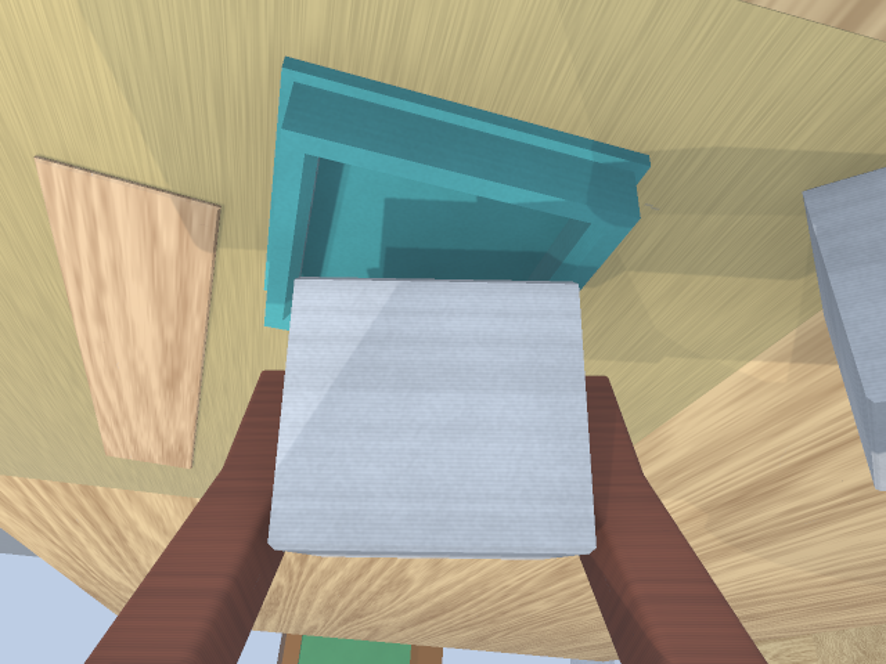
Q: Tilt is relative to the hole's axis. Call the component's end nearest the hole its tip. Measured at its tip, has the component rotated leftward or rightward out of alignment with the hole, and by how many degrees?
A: Leftward, 3.1°
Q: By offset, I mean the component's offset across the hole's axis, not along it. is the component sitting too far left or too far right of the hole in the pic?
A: too far right
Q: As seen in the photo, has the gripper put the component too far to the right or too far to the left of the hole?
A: It has put it too far to the right.
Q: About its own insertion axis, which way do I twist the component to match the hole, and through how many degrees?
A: Clockwise, through 14.6 degrees.
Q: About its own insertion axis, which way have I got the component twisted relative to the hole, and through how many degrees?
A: Counterclockwise, through 14.6 degrees.
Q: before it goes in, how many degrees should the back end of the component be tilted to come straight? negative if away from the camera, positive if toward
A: +10.6°
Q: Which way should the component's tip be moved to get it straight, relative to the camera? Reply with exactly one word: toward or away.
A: away
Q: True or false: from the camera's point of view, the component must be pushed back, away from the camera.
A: False
